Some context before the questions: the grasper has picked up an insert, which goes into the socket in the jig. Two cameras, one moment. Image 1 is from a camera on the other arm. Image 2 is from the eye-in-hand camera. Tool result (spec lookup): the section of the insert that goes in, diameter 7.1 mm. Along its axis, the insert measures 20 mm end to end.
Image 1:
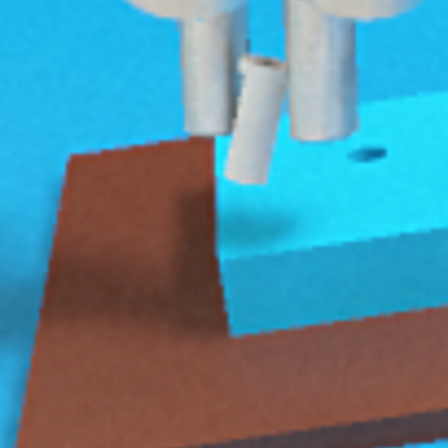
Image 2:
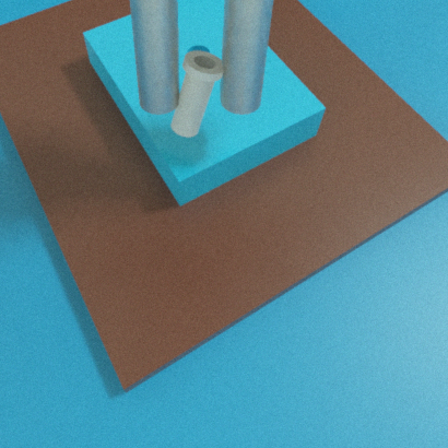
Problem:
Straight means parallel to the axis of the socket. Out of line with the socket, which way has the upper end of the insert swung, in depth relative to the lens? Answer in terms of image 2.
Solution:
Away from the lens
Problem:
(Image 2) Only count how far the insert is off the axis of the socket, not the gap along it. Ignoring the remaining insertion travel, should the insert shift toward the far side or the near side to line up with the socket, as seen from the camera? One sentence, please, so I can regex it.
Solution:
It should shift toward the far side.
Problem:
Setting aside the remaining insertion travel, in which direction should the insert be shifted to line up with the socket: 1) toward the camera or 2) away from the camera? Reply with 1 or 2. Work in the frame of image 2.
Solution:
2
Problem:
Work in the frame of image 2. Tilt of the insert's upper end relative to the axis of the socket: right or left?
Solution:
right
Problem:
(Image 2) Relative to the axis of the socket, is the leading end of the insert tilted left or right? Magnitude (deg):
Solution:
left, 14.1°
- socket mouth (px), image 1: x=367, y=154
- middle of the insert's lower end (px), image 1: x=245, y=178
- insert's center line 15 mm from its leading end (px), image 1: x=264, y=91
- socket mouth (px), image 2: x=198, y=53
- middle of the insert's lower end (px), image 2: x=184, y=127
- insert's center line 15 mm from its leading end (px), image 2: x=199, y=79
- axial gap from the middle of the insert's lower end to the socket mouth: 10.4 mm
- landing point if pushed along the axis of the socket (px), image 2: x=185, y=150
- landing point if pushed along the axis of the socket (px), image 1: x=255, y=236
